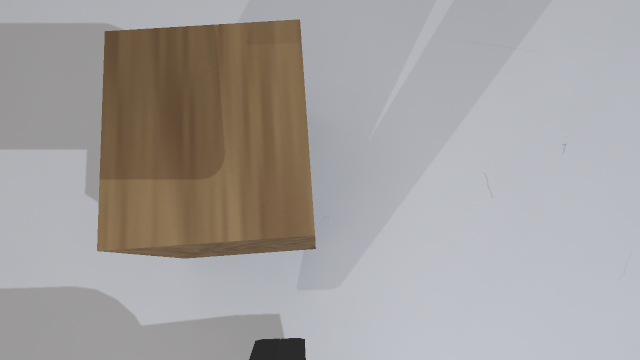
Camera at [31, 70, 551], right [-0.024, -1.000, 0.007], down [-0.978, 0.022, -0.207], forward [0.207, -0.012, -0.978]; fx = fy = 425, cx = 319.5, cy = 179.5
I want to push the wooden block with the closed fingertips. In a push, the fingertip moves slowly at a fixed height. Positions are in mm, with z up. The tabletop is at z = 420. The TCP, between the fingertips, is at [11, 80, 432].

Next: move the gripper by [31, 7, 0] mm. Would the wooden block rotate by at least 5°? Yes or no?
No
